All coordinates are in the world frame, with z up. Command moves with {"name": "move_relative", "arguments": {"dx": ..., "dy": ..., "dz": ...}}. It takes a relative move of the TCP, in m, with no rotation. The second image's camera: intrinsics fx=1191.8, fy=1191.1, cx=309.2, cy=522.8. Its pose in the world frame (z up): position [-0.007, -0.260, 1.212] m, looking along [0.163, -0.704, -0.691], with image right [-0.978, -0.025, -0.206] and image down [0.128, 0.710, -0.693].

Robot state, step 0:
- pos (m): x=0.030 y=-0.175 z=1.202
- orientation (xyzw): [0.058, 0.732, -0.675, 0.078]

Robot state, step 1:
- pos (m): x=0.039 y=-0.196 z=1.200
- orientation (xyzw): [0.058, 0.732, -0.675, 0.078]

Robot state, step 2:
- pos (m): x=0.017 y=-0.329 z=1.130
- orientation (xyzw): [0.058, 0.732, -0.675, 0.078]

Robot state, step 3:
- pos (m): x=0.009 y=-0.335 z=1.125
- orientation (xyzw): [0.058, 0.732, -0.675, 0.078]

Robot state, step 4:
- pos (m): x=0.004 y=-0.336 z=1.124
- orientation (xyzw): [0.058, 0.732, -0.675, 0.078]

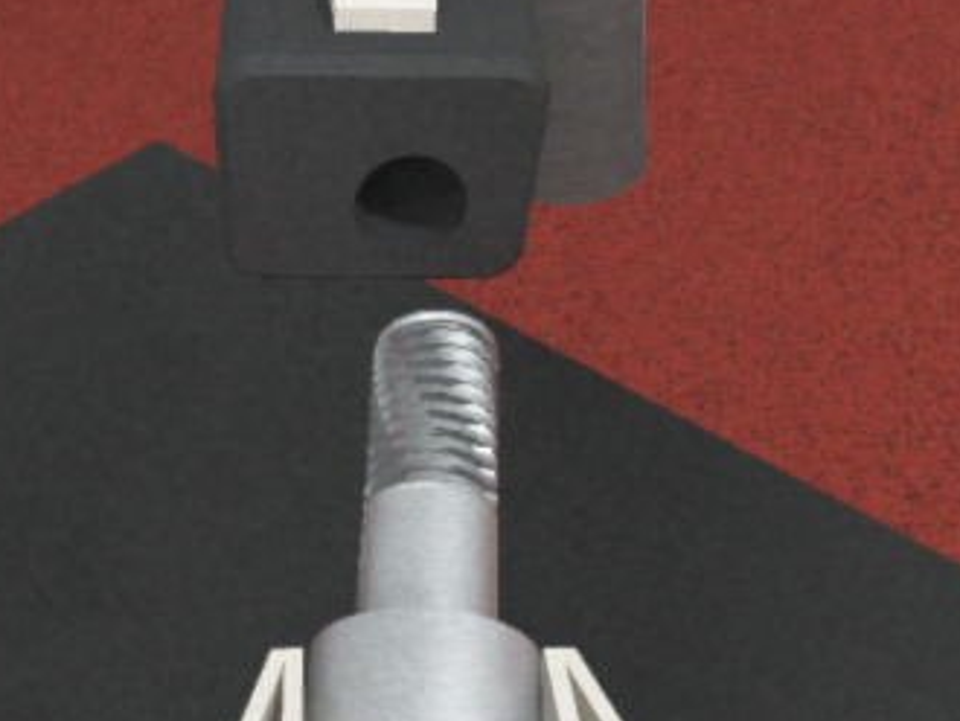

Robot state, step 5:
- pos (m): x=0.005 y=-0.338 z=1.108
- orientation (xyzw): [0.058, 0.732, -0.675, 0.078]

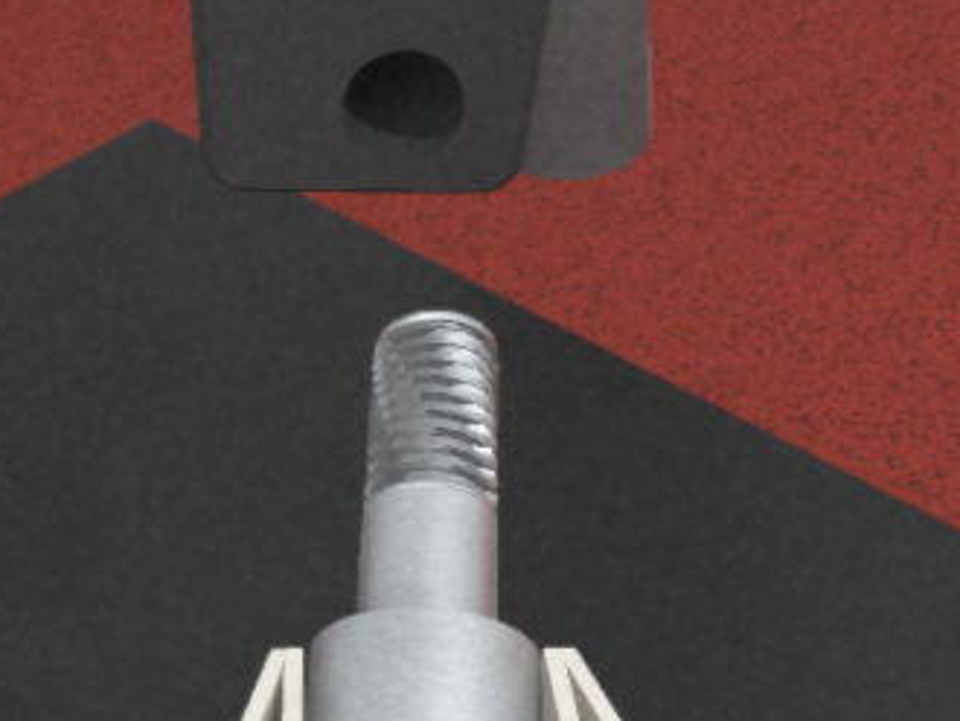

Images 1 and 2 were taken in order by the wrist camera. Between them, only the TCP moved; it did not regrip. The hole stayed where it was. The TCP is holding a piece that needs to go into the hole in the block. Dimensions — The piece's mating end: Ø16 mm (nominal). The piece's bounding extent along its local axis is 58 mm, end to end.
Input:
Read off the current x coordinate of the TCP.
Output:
0.005
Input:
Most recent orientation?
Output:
[0.058, 0.732, -0.675, 0.078]
